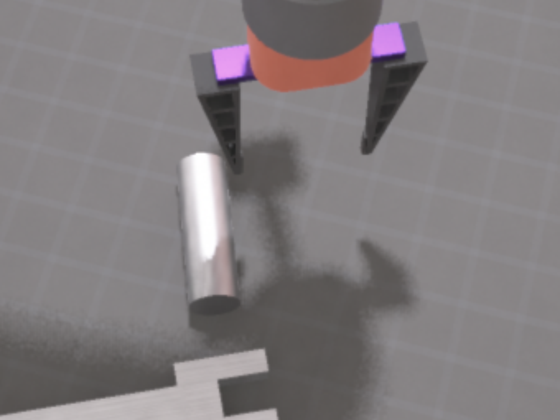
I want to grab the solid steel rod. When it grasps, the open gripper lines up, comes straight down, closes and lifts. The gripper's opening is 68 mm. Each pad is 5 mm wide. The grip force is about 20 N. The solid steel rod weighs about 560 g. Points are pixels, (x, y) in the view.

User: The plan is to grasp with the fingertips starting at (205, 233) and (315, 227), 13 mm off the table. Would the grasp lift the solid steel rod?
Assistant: No
